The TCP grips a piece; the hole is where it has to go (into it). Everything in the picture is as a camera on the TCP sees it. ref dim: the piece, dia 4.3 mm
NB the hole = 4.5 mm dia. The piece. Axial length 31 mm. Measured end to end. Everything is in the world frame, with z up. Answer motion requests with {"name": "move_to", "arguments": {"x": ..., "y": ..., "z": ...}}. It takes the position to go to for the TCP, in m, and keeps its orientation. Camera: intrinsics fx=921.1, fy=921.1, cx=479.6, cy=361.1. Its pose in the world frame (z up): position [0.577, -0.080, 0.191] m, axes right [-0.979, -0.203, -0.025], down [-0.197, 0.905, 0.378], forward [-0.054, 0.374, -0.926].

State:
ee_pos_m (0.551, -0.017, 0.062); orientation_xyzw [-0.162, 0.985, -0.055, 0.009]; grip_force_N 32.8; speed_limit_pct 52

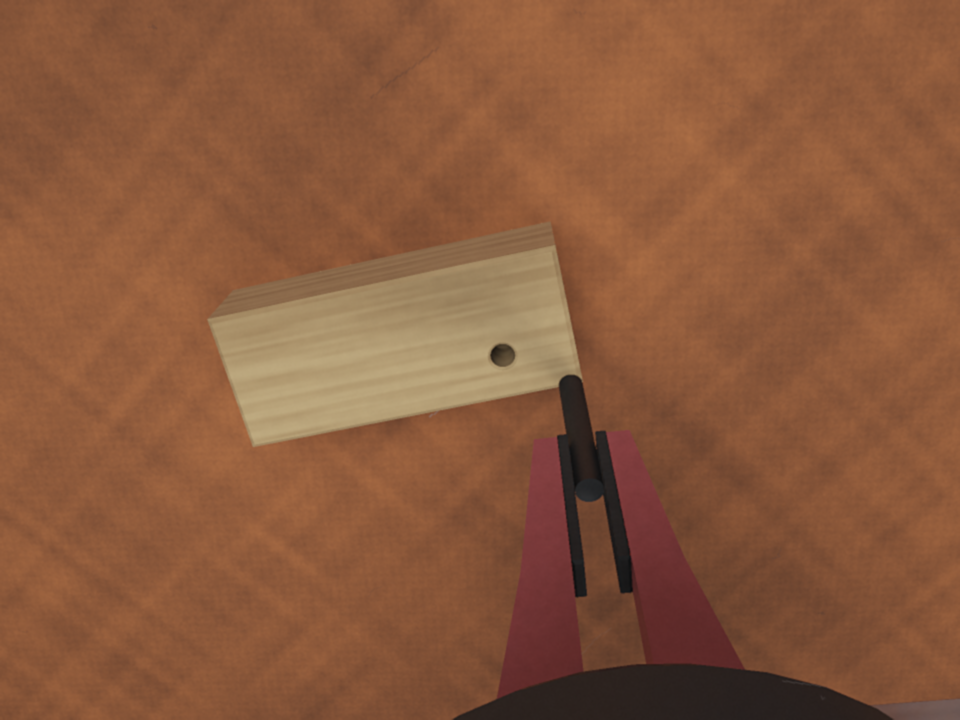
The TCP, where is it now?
(0.551, -0.017, 0.062)
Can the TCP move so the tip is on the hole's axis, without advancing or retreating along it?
{"name": "move_to", "arguments": {"x": 0.563, "y": -0.018, "z": 0.062}}
